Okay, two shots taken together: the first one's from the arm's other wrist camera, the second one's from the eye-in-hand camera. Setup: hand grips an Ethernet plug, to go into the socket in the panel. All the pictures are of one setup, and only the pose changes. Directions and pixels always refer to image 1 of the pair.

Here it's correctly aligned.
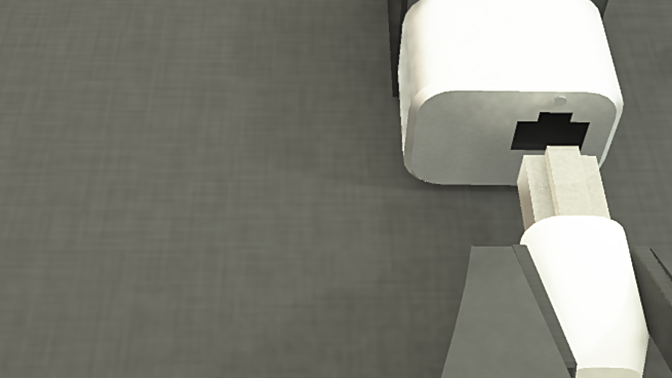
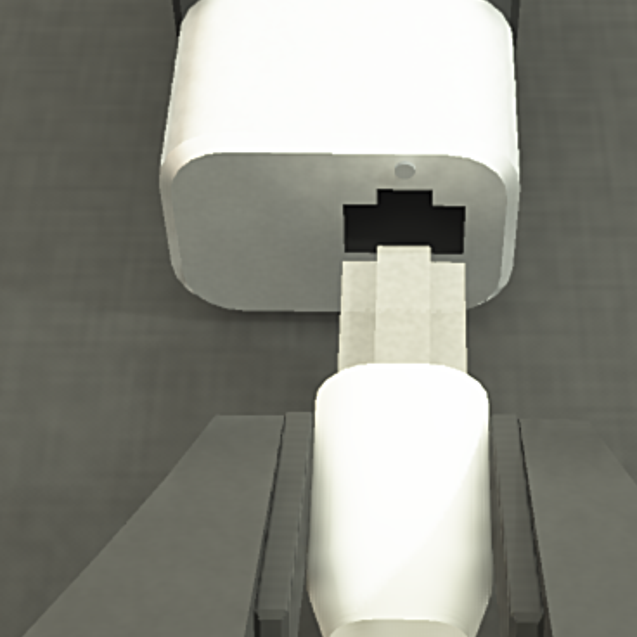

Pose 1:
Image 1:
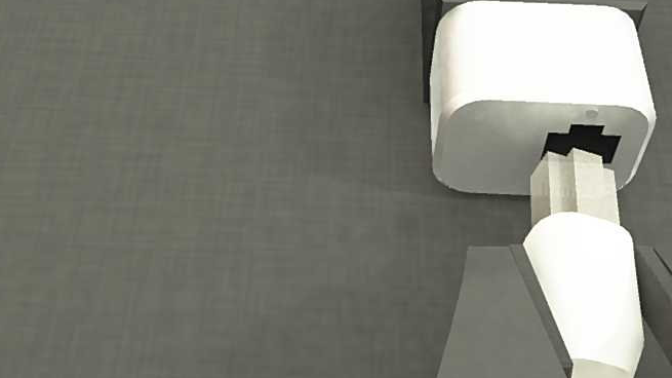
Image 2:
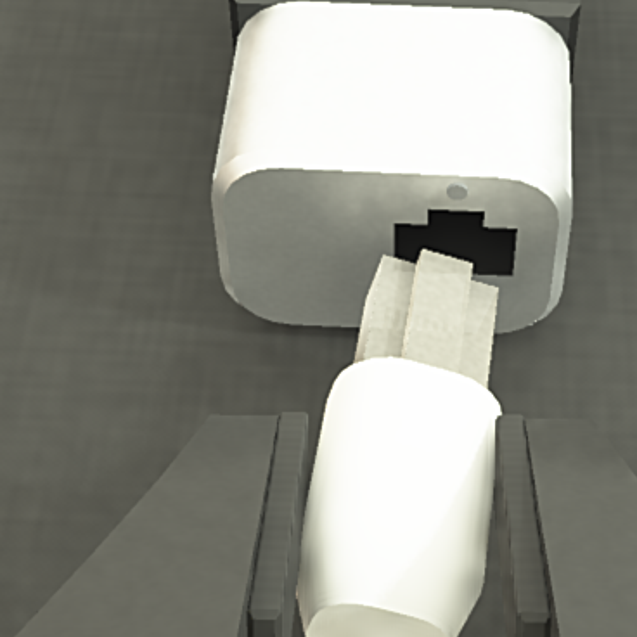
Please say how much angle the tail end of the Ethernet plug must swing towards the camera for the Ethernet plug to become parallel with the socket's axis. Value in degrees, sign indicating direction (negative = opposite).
-4
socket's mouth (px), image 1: (580, 148)
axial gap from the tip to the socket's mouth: 5.4 mm

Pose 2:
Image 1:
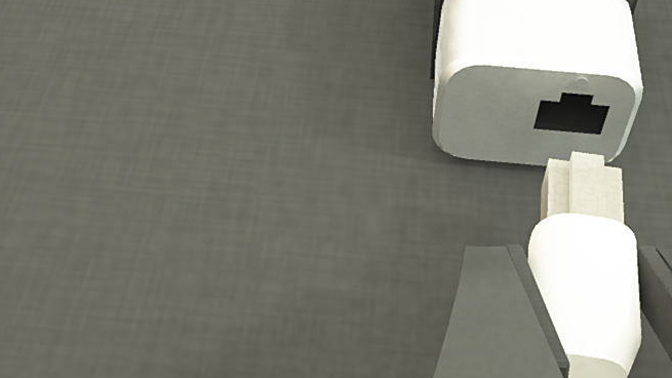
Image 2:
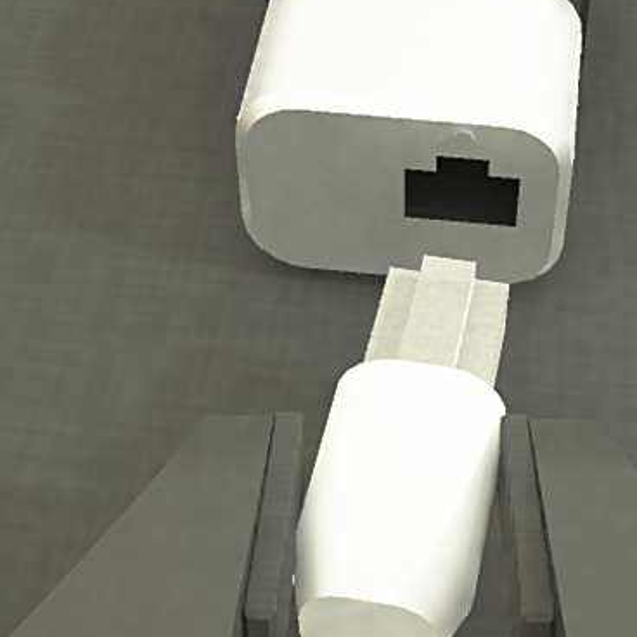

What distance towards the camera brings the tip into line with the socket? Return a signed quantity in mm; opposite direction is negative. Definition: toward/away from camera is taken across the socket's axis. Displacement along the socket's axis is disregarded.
-2.1

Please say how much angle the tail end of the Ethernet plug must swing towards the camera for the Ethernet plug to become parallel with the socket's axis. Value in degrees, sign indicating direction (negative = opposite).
-4
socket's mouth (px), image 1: (570, 117)
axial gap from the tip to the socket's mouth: 16.4 mm

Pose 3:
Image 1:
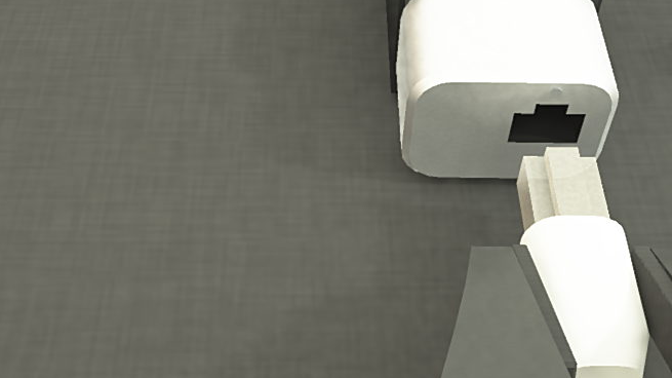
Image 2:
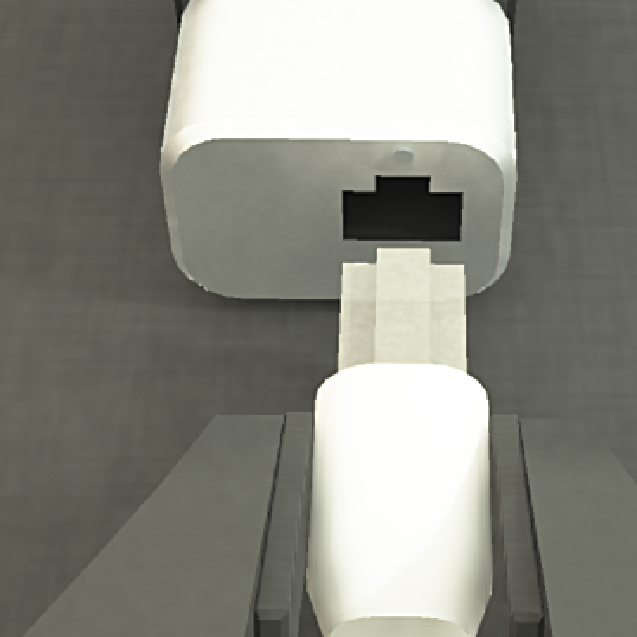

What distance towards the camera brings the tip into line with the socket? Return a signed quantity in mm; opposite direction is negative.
0.1

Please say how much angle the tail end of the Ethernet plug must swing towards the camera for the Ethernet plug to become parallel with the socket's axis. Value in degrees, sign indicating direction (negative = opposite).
0
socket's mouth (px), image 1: (545, 128)
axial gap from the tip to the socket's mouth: 9.3 mm
